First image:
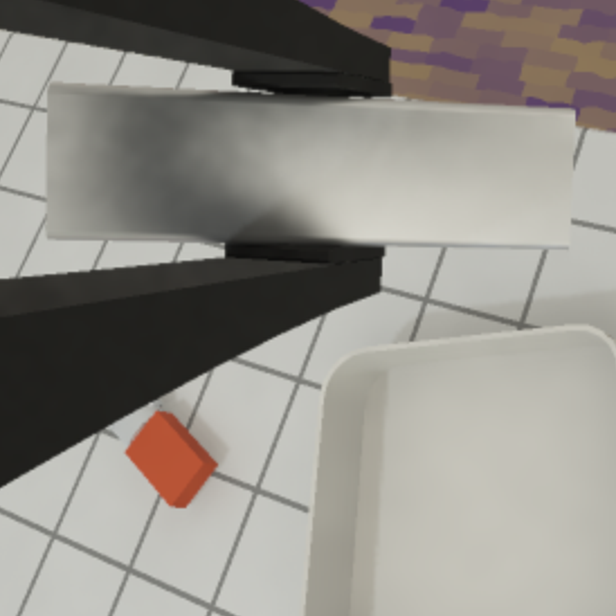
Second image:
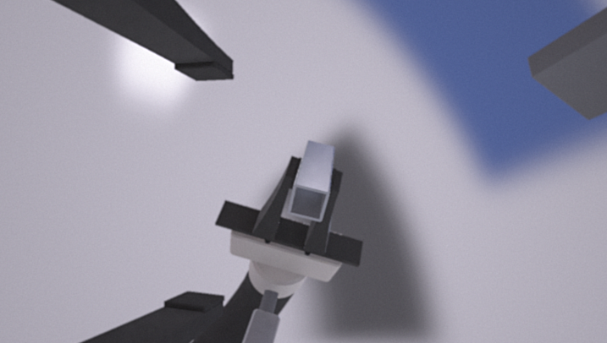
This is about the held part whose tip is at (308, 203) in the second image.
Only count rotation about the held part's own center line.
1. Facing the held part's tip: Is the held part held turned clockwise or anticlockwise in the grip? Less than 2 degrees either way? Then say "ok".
anticlockwise
